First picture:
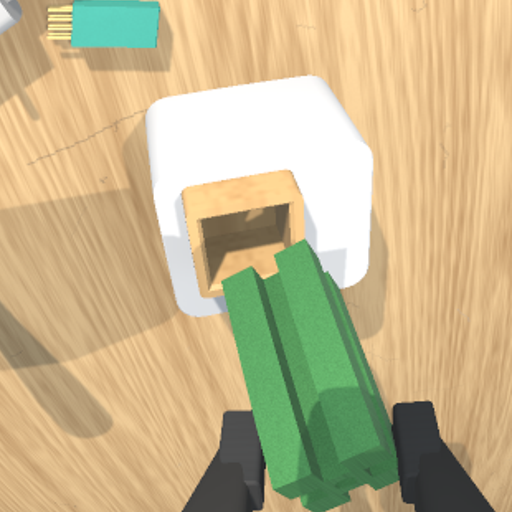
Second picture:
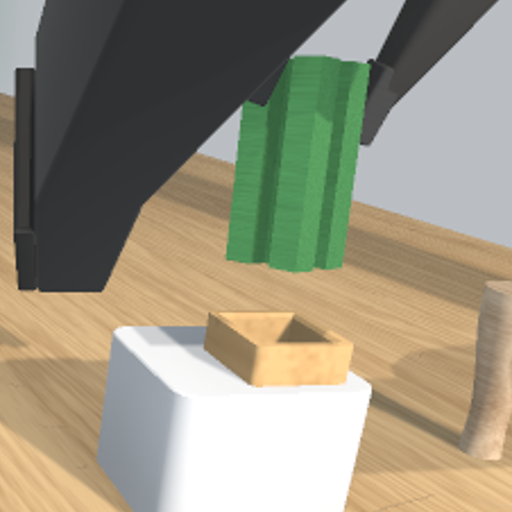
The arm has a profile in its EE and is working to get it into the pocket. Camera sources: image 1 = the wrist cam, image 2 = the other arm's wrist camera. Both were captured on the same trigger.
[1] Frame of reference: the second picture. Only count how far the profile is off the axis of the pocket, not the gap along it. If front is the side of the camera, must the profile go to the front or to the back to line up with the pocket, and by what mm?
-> To the back, 4.8 mm.

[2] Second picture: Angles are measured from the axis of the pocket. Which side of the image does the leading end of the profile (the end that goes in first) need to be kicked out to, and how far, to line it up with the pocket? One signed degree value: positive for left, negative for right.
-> 4°

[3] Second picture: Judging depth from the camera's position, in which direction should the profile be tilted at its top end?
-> Toward the camera's position

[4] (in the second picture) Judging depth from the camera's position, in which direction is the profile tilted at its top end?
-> Away from the camera's position

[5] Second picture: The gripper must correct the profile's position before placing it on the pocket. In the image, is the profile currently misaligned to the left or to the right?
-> To the left

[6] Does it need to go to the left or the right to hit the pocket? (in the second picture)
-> right

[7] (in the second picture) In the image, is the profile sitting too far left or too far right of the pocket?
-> Left
